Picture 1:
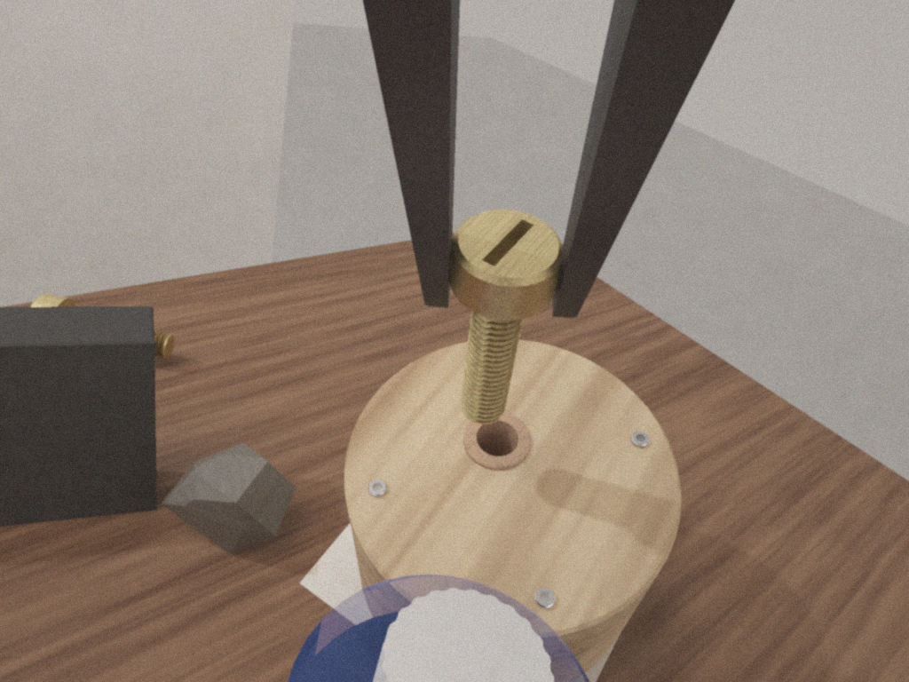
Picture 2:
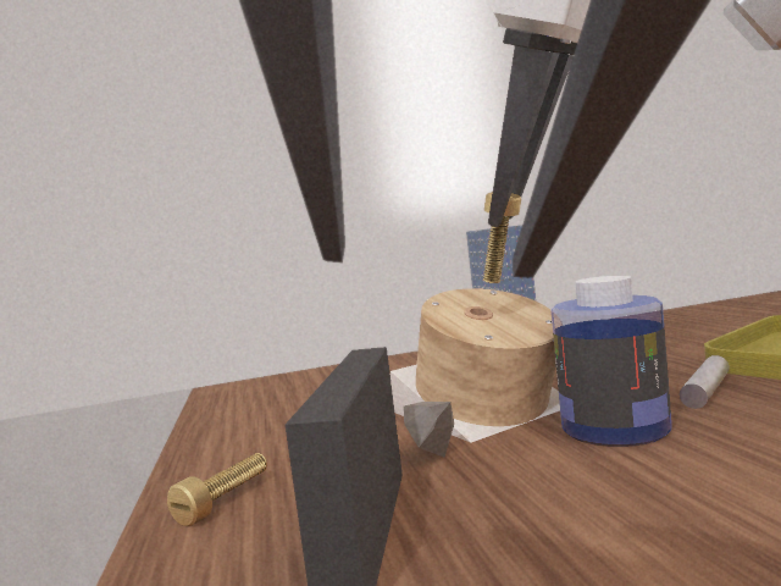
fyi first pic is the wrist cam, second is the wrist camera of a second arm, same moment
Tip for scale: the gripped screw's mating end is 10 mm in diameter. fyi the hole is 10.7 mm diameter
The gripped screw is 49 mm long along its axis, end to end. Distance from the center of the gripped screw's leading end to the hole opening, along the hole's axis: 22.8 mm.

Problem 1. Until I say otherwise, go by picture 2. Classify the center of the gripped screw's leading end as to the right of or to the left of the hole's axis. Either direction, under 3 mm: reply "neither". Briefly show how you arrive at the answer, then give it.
Tip at (491, 280), hole at (478, 311)
Gap along the axis ≈ 22.8 mm
Pushed straight in, it lands at (486, 317)
Its miss has a component of 8.7 px to the right
Scale that way ≈ 1.73 px/mm
Offset = 8.7 / 1.73 = 5.0 mm
=> Right

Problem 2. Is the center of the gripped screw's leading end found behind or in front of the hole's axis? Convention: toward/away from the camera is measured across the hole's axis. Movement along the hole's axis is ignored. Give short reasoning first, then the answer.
Picture 2: tip at (491, 280), hole at (478, 311)
Picture 1: tip at (482, 406), hole at (497, 438)
Let g be the gap along the axis, d the offset away from picture 2's camera, and s the offset to the right in picture 2
s ≈ 5.0 mm
In picture 2 it looks 18.3 mm out along the axis: 0.92 g + 0.39 d = 18.3
In picture 1 it looks -4.2 mm across the axis (right is positive): 0.93 d + 0.38 s = -4.2
Solving: g = 22.7 mm, d = -6.6 mm
=> In front

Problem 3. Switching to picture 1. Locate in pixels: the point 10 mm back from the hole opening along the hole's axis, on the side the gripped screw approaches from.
(500, 415)

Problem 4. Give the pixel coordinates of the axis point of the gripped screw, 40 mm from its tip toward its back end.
(502, 278)

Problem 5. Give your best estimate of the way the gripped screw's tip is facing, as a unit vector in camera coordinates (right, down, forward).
[-0.06, 0.64, 0.77]

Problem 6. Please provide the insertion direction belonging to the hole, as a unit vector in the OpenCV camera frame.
[-0.03, 0.64, 0.76]

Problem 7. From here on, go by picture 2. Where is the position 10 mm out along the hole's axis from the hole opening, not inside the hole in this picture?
(480, 296)

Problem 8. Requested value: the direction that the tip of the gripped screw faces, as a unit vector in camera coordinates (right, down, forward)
[-0.07, 0.93, 0.36]

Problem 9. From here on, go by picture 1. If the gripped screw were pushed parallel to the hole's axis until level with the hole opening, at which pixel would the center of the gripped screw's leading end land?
(477, 459)

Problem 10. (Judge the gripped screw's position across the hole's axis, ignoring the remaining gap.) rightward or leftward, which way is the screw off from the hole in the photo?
leftward

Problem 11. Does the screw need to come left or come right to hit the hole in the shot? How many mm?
Right, 4.3 mm
